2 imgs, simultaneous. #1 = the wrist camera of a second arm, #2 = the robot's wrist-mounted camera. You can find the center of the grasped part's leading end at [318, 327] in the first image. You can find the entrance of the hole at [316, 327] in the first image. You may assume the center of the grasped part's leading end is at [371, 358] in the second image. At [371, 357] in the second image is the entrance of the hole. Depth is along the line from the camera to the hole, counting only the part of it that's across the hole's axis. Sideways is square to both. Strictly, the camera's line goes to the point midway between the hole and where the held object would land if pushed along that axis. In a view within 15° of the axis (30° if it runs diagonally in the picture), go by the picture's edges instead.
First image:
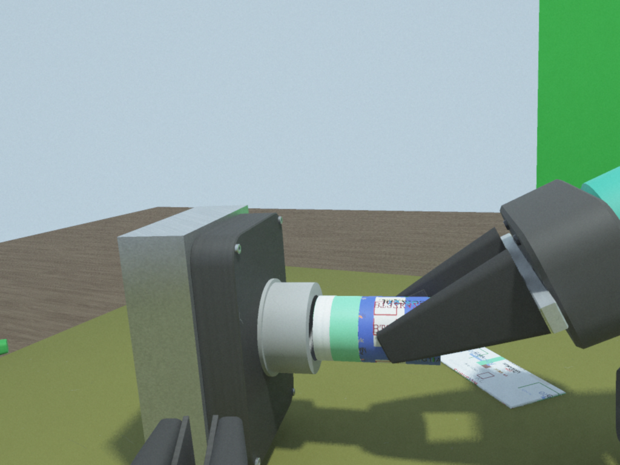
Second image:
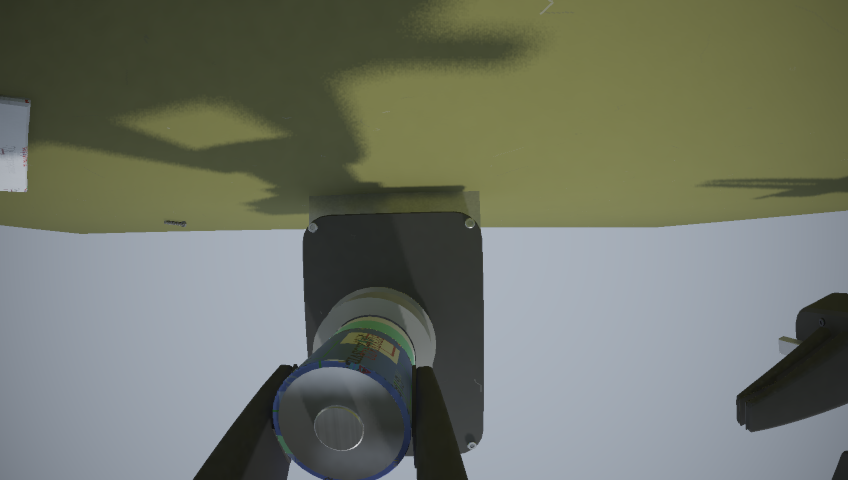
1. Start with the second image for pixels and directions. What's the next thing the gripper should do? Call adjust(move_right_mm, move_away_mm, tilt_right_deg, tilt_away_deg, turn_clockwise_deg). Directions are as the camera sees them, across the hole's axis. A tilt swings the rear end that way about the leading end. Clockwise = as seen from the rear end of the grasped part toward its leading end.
adjust(-0.1, 0.0, 0, 0, 0)
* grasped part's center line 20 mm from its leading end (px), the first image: [357, 328]
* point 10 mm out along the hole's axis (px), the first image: [335, 328]
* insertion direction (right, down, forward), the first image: [-0.97, 0.02, 0.23]
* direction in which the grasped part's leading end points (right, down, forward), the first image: [-0.97, 0.01, 0.23]
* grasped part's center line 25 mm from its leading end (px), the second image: [361, 379]
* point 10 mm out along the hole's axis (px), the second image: [368, 365]
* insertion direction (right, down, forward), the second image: [-0.01, 0.03, 1.00]
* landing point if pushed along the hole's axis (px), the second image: [372, 357]
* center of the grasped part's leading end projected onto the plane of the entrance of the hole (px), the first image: [316, 327]

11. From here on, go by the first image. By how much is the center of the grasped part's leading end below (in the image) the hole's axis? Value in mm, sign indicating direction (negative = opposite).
0.0

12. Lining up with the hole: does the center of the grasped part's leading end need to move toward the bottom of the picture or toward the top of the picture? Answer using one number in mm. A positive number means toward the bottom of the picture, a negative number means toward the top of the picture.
0.0
